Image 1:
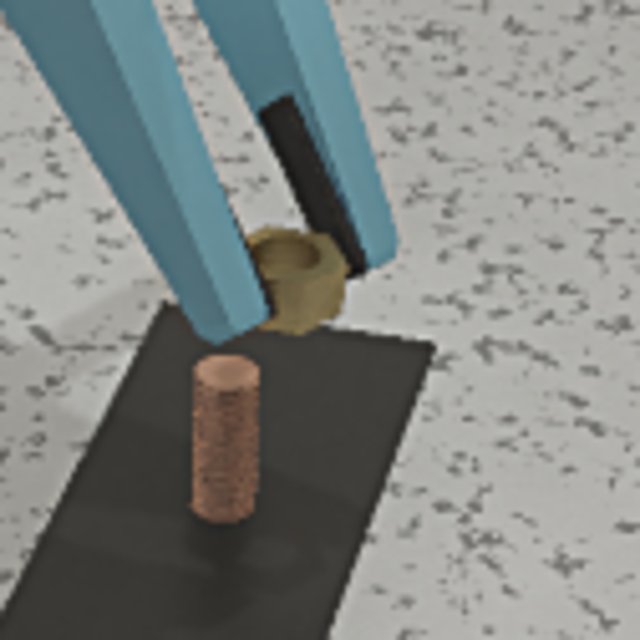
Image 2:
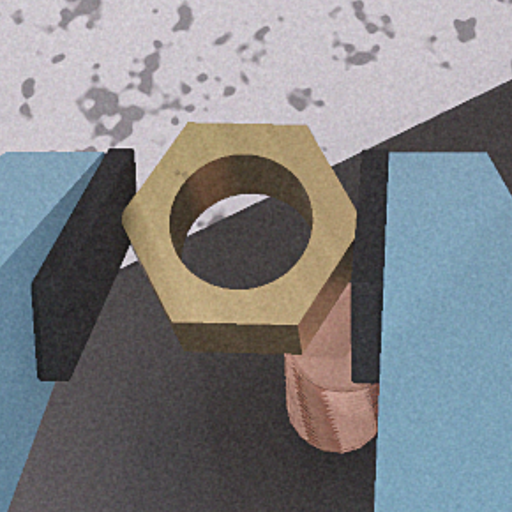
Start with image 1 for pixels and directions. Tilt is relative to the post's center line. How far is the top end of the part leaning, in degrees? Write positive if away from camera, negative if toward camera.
+2°
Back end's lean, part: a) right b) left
a
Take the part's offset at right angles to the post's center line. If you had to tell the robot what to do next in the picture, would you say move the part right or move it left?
I'd say move it left.
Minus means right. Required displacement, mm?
6 mm
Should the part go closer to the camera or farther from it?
Closer
